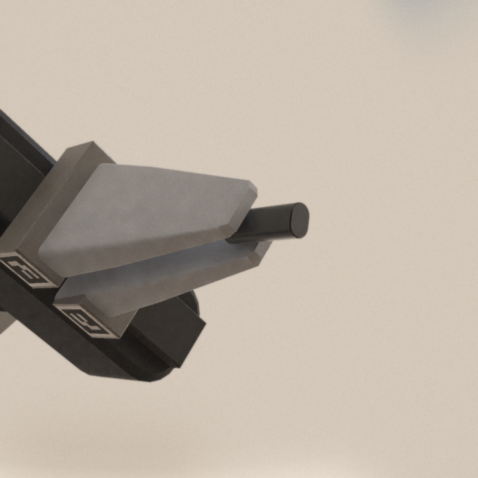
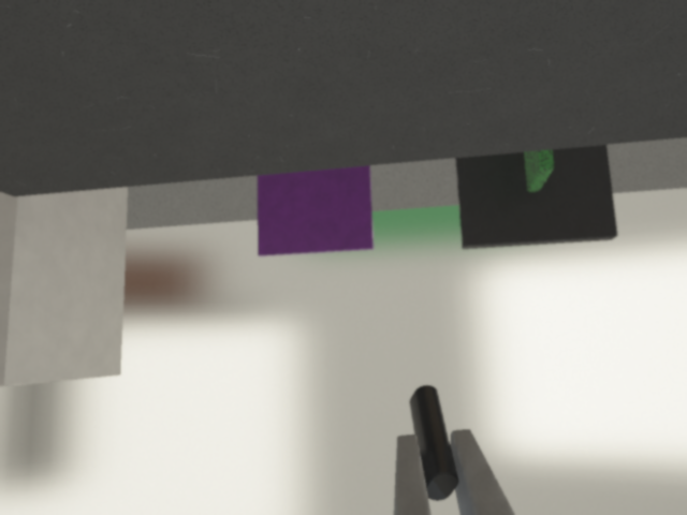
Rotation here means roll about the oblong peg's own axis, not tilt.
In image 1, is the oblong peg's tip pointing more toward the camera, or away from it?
toward

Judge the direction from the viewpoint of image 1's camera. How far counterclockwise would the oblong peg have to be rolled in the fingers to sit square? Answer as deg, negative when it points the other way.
-27.7

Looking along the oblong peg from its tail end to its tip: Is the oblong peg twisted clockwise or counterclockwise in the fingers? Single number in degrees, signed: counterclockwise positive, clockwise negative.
-27.7

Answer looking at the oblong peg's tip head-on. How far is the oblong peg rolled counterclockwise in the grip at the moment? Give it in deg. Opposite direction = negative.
27.7
